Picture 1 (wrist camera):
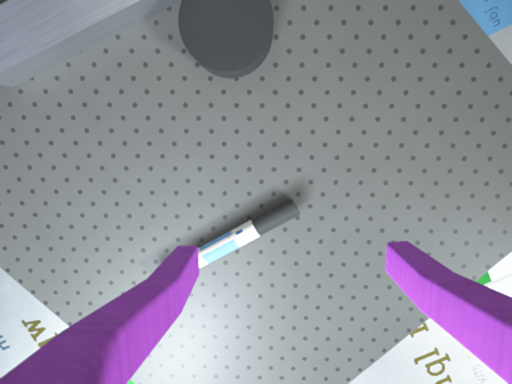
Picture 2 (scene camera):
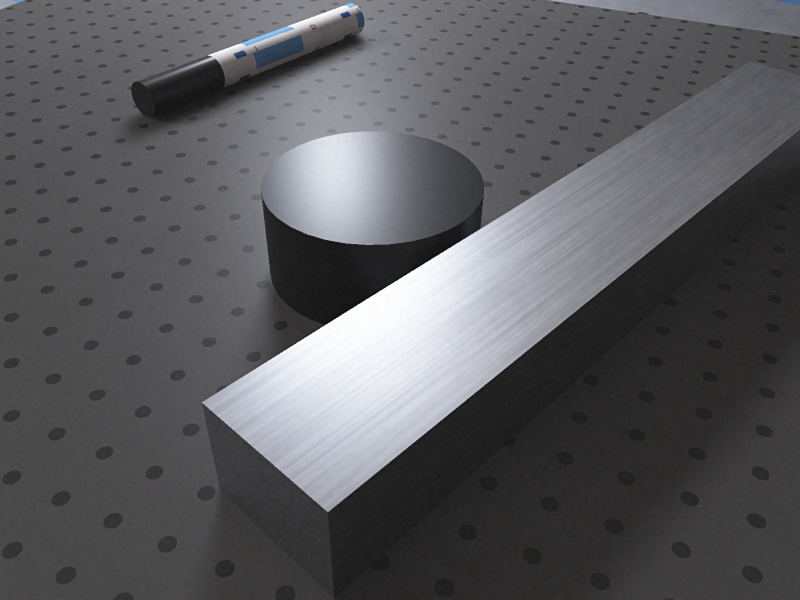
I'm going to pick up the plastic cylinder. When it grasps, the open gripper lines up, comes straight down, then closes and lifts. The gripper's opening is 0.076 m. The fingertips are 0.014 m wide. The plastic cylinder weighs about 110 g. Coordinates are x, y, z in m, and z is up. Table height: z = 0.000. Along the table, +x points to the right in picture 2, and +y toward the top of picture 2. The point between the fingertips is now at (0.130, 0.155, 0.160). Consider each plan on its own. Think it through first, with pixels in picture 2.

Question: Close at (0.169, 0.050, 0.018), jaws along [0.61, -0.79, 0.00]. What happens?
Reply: Open fingertips: (179, 171) and (292, 275)
Their height above the table: 0.018 m
Way in: a finger hits the plastic cylinder at (306, 229).
Answer: A finger hits the plastic cylinder on the way in.

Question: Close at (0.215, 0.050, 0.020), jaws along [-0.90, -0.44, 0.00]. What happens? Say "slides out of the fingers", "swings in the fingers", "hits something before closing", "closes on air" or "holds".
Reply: Open fingertips: (260, 242) and (477, 188)
Their height above the table: 0.020 m
Way in: clear.
The fingers overlap it by 0.012 m from their tips.
Width at the pads: 0.068 m
Once gripped, the pads press on it head-on.
Weight: about 110 g
Center of mass: (373, 224), 0.001 m horizontally from the middle of where it's gripped
The pads can hold that.
Answer: holds

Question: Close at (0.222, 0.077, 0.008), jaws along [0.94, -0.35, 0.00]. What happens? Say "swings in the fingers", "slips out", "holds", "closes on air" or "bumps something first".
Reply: Open fingertips: (298, 180) and (496, 222)
Their height above the table: 0.008 m
Way in: clear.
The fingers overlap it by 0.024 m from their tips.
They meet a corner or a slope.
That's too steep for friction to hold.
Answer: slips out

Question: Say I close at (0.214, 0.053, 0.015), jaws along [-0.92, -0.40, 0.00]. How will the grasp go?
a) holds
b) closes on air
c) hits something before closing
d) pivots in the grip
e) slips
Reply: Open fingertips: (255, 247) and (471, 199)
Their height above the table: 0.015 m
Way in: clear.
The fingers overlap it by 0.017 m from their tips.
Width at the pads: 0.068 m
Once gripped, the pads press on it head-on.
Weight: about 110 g
Center of mass: (373, 224), 0.003 m horizontally from the middle of where it's gripped
The pads can hold that.
Answer: a

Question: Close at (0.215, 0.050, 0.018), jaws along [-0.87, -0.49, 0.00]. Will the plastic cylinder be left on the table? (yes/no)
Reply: Open fingertips: (263, 253) and (472, 192)
Their height above the table: 0.018 m
Way in: clear.
The fingers overlap it by 0.014 m from their tips.
Width at the pads: 0.068 m
Once gripped, the pads press on it head-on.
Weight: about 110 g
Center of mass: (373, 224), 0.001 m horizontally from the middle of where it's gripped
The pads can hold that.
Answer: no
